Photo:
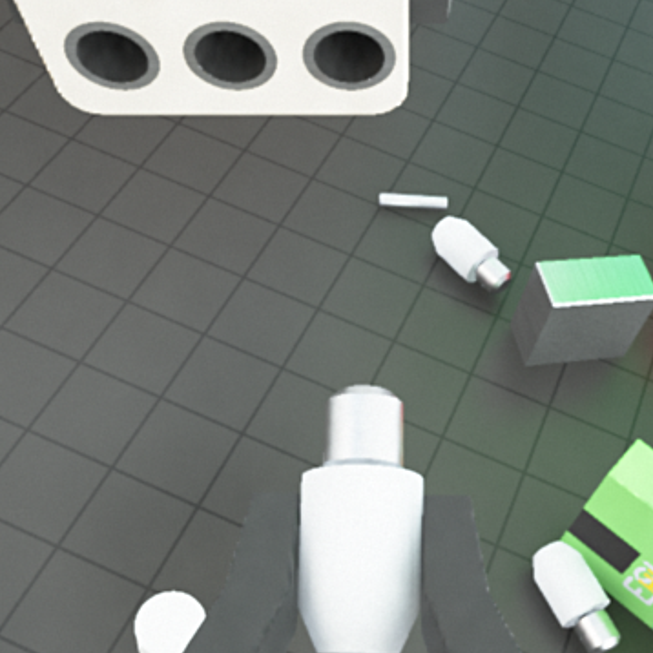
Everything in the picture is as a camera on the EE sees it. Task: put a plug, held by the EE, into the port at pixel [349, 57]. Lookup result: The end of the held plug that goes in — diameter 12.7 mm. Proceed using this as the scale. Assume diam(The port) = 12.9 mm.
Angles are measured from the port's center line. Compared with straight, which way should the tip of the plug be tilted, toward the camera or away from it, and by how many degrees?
Away from the camera, 6°
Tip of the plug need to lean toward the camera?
No
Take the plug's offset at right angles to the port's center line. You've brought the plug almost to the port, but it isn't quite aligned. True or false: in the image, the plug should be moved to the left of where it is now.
True
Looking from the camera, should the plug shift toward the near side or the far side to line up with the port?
Near side
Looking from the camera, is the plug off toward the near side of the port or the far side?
Far side
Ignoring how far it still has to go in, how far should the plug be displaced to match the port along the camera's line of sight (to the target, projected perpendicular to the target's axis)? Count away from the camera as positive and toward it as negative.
-6.5 mm
